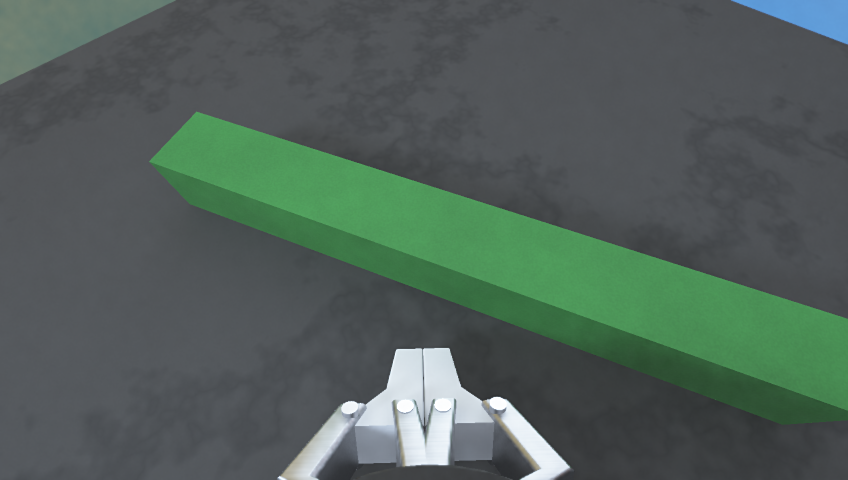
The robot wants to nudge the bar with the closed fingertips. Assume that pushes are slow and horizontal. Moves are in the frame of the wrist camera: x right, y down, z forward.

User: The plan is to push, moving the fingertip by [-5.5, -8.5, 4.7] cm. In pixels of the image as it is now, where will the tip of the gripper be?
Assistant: [308, 154]

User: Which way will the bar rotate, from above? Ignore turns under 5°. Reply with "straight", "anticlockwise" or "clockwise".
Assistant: clockwise
